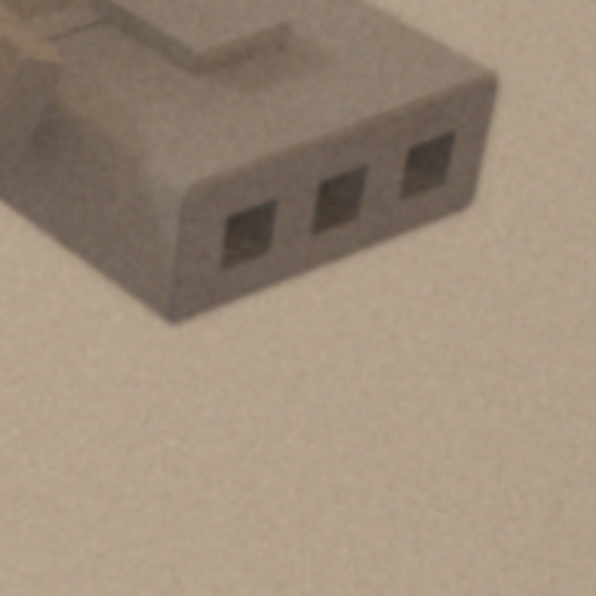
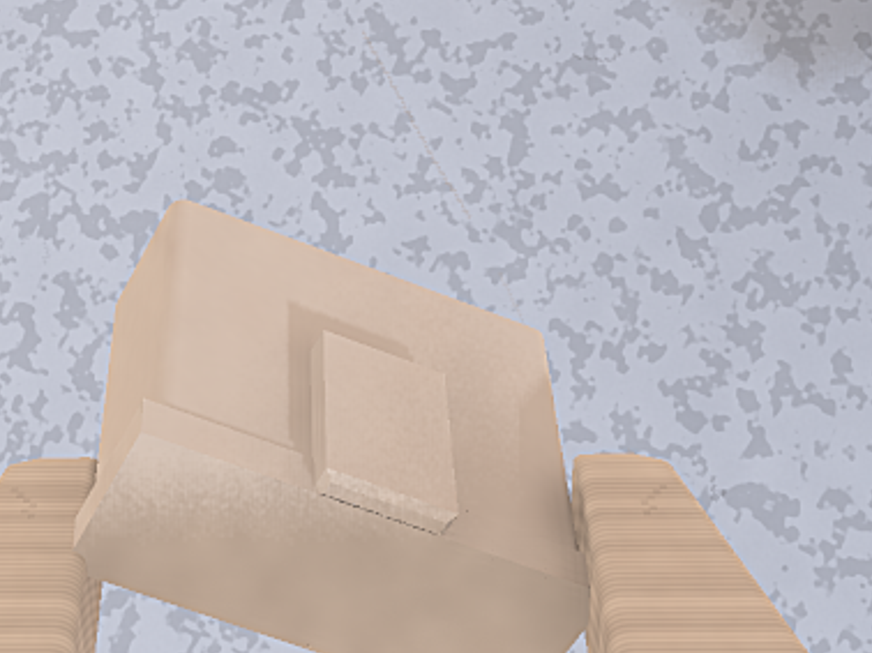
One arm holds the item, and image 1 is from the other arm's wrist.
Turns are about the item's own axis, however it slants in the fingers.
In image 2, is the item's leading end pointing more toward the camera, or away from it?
away

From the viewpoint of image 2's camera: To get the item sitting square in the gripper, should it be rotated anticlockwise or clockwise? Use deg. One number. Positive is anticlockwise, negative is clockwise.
+26

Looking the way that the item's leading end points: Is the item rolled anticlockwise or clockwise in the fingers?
clockwise

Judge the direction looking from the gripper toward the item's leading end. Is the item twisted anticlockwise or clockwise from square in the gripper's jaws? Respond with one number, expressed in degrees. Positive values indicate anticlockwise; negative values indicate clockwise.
-26
